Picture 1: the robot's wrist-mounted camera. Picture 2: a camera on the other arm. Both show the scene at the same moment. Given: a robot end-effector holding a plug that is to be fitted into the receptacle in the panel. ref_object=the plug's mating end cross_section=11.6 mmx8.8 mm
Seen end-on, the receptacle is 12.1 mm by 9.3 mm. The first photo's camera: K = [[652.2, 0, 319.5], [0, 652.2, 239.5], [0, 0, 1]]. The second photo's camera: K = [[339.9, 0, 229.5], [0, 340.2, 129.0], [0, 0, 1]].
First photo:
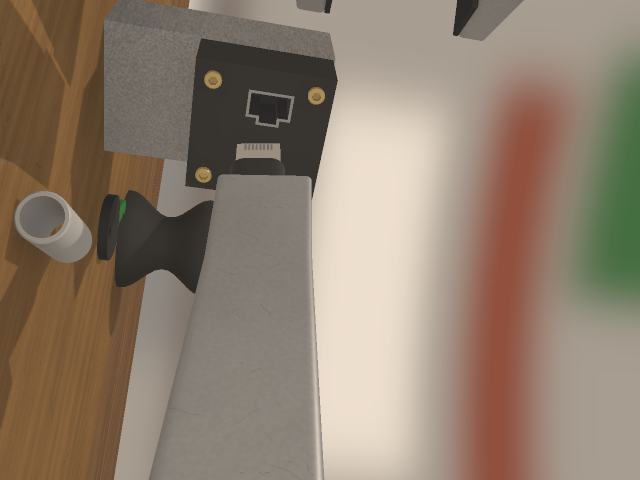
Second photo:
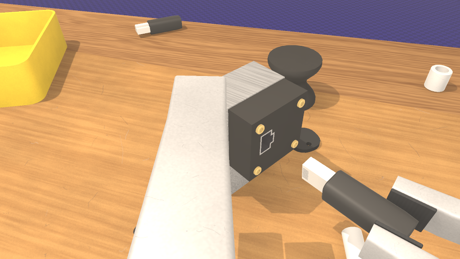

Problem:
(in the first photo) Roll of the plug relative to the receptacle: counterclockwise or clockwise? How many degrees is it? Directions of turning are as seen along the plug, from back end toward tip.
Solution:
Counterclockwise, 9 degrees
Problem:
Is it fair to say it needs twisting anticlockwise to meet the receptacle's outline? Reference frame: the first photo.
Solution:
No
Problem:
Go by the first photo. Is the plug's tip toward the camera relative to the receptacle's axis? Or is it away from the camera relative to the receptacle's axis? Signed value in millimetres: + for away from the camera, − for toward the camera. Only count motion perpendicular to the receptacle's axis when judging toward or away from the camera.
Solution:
3.1
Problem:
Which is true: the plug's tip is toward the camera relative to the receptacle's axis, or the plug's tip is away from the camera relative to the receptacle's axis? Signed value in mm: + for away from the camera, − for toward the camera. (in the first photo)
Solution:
3.1
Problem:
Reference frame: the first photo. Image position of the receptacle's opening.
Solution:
[269, 106]
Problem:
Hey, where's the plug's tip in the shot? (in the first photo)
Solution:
[259, 154]
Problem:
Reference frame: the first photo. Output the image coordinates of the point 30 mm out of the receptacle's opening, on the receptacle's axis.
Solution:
[269, 153]
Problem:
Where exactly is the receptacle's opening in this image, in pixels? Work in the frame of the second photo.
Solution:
[265, 142]
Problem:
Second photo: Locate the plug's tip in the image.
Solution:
[305, 167]
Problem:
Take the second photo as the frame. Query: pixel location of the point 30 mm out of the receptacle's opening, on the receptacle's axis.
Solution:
[310, 173]
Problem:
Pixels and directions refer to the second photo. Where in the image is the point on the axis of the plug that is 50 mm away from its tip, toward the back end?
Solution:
[400, 231]
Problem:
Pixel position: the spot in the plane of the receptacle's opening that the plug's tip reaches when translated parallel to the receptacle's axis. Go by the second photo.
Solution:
[269, 142]
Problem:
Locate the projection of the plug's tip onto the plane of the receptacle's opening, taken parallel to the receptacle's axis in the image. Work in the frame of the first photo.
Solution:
[260, 115]
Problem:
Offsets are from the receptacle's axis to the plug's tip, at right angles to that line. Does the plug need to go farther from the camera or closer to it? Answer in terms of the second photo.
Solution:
Closer to the camera, by 4.1 mm.
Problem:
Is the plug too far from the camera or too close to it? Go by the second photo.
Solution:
Too far from the camera, by 4.1 mm.
